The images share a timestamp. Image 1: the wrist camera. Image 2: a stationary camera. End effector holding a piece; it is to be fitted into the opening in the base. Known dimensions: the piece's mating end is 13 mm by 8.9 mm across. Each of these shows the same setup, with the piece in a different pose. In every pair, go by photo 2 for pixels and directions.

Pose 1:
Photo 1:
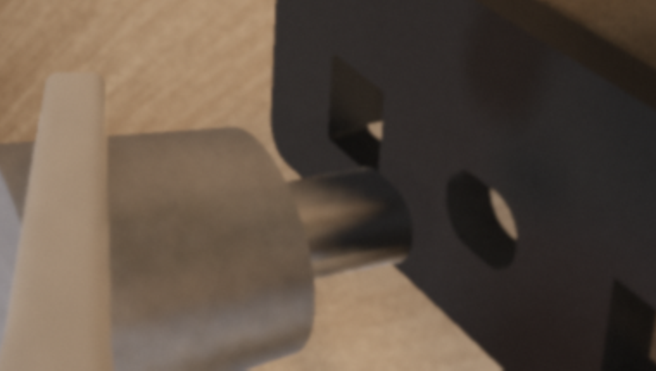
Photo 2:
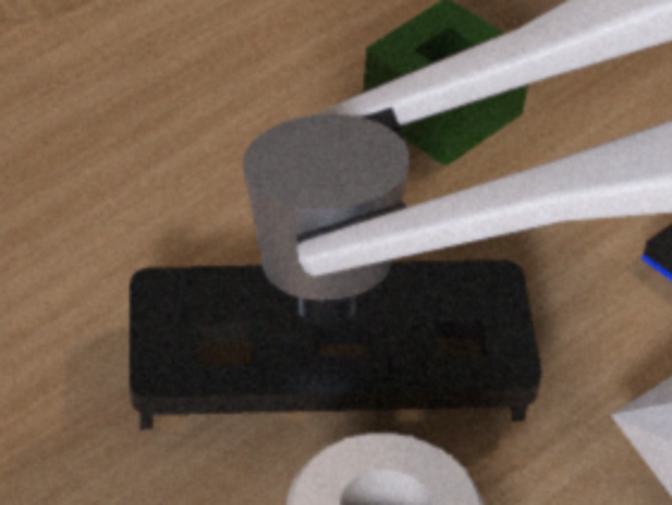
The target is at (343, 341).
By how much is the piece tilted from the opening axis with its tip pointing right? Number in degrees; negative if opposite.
+3

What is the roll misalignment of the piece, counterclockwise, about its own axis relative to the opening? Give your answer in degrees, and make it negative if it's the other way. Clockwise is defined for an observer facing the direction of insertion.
0

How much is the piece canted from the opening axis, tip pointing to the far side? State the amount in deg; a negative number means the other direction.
0

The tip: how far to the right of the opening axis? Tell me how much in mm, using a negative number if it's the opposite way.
-4.3
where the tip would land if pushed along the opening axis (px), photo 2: (325, 338)

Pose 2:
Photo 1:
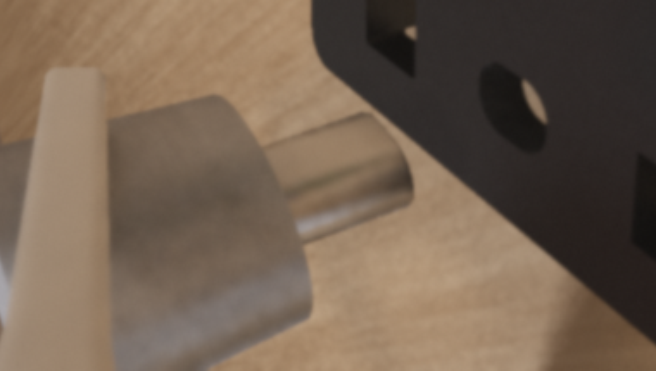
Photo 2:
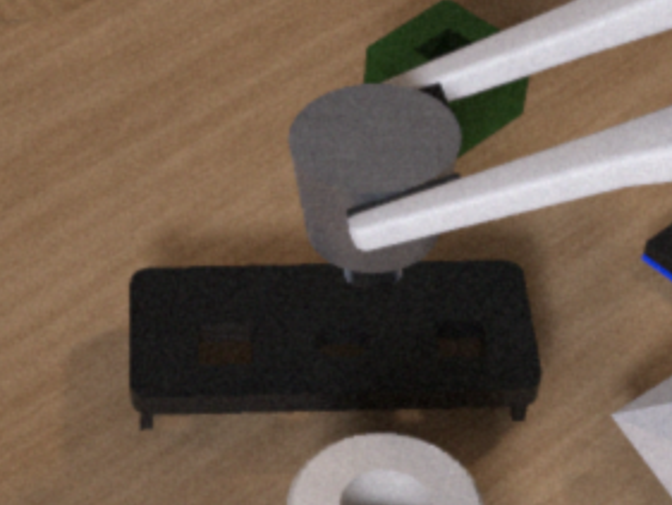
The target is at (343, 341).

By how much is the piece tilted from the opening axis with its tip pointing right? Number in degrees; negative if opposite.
+3

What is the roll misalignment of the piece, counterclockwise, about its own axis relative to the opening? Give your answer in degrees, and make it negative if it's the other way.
-5

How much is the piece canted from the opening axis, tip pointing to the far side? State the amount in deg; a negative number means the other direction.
+8

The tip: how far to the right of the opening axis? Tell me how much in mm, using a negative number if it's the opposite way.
+5.3
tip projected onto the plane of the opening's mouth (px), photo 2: (366, 334)

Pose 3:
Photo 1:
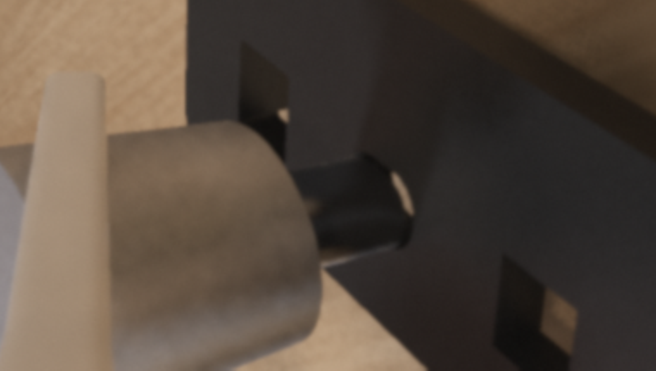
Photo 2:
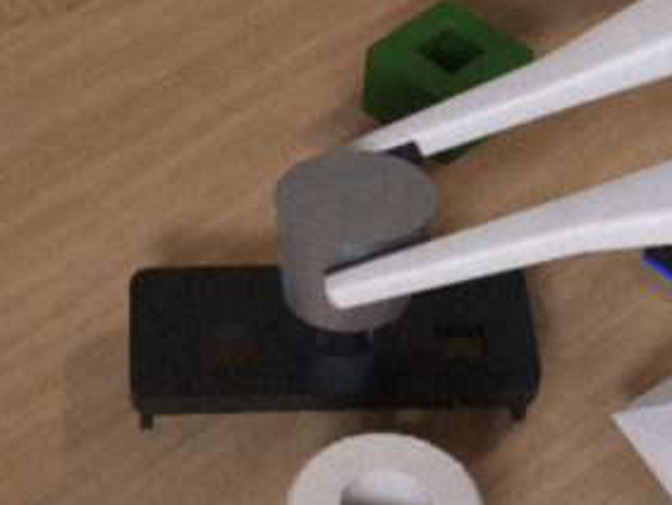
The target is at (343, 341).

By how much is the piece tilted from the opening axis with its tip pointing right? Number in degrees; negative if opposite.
0

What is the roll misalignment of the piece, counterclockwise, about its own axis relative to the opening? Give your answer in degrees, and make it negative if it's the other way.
0

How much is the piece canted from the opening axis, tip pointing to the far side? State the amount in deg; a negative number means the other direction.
0

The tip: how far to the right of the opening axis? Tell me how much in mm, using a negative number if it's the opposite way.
0.0
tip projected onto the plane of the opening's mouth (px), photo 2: (343, 341)

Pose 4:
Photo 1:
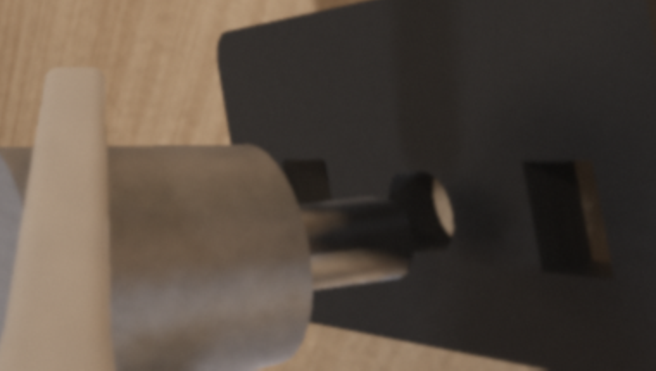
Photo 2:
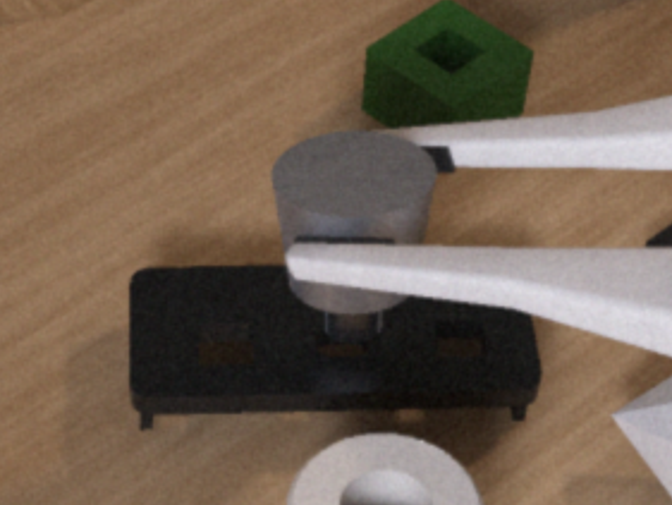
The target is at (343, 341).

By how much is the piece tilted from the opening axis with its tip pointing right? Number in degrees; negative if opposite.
+3

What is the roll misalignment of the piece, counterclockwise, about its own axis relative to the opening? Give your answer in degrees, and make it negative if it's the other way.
-3

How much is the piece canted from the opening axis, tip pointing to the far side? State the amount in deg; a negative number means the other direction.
-4

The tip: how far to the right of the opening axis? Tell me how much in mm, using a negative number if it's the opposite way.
+2.0
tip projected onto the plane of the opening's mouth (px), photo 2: (351, 346)

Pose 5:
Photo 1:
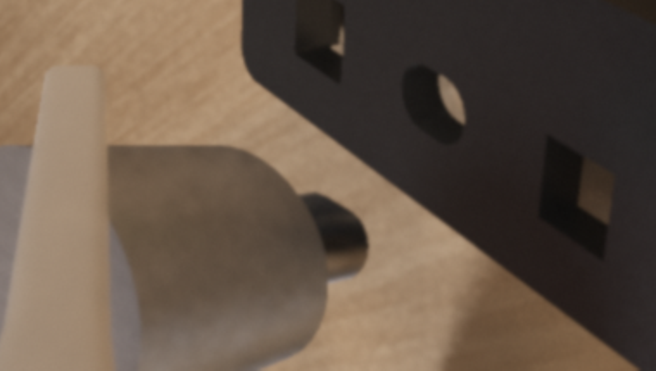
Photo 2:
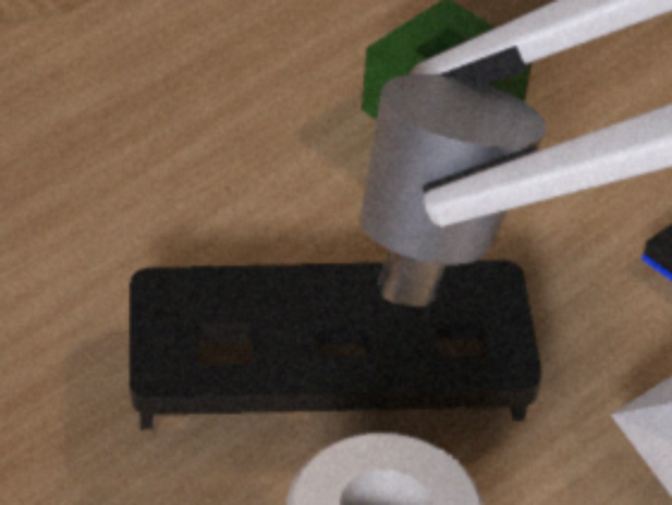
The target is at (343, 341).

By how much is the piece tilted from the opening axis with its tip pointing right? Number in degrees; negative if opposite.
-10

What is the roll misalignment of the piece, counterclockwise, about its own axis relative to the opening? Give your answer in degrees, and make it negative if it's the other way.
-1

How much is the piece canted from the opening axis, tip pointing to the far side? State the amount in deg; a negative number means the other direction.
-15

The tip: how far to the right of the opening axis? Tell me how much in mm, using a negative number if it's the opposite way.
+12.9
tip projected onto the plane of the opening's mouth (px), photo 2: (396, 364)

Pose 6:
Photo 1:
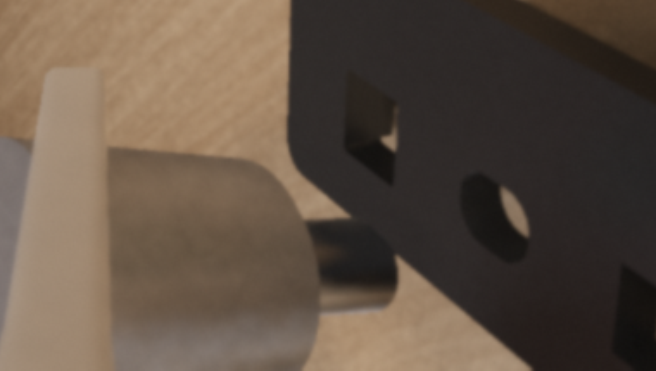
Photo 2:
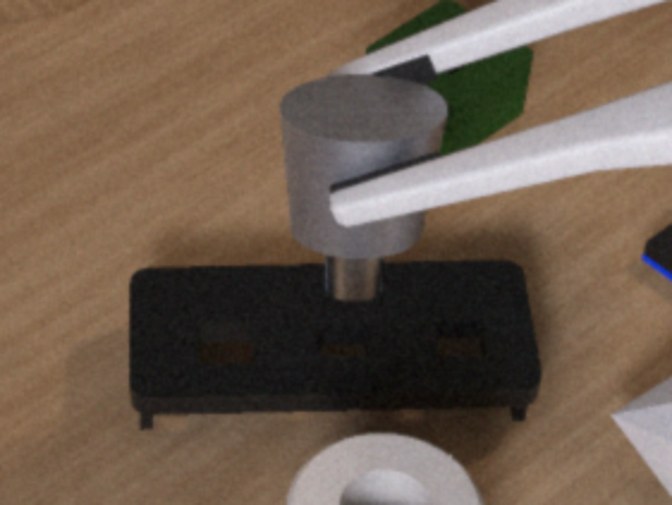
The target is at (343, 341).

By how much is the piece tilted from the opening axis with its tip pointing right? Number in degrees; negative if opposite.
+1

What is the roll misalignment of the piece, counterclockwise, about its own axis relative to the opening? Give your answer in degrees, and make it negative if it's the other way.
-2

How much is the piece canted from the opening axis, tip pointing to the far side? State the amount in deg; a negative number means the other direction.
-12

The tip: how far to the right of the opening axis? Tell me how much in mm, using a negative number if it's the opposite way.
+1.3
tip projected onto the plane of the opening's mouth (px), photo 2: (348, 344)
